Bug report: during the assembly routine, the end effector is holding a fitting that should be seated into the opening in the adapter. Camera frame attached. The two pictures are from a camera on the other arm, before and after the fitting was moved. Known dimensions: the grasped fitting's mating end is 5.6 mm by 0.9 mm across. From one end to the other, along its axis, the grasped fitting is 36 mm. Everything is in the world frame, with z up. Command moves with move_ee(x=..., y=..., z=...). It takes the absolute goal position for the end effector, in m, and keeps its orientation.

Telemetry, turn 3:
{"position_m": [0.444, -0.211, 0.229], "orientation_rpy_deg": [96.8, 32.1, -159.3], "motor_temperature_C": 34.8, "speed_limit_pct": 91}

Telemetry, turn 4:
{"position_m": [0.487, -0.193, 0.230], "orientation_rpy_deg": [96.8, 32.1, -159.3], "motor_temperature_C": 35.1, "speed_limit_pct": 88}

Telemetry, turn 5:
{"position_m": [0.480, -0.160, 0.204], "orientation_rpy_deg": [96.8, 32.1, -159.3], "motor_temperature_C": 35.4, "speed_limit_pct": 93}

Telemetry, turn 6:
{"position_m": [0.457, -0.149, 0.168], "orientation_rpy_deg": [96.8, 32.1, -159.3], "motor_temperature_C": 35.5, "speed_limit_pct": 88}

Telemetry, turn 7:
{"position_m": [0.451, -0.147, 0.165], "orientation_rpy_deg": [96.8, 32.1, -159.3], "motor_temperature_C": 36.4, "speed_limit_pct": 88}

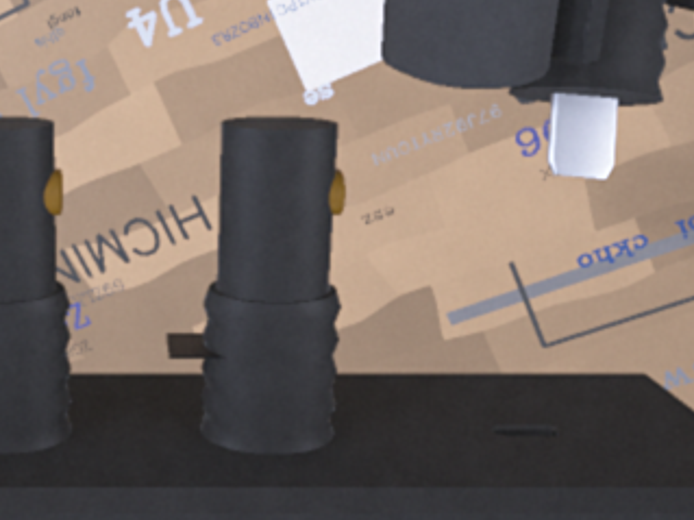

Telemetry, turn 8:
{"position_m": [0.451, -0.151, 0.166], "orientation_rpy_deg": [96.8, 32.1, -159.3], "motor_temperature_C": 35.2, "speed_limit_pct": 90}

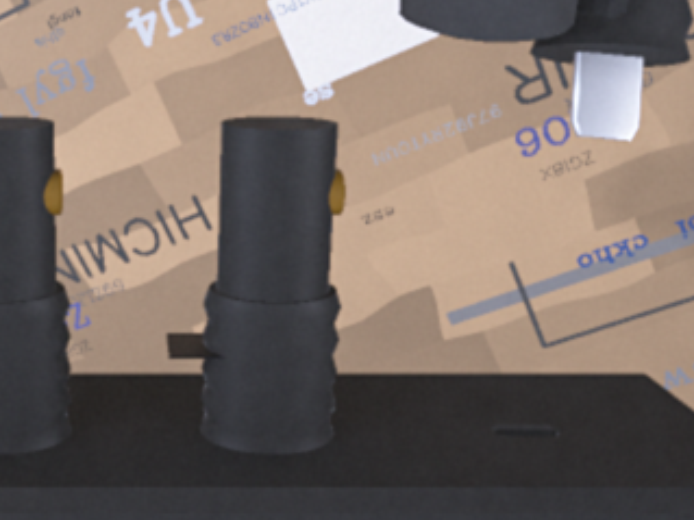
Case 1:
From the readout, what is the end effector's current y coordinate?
-0.151
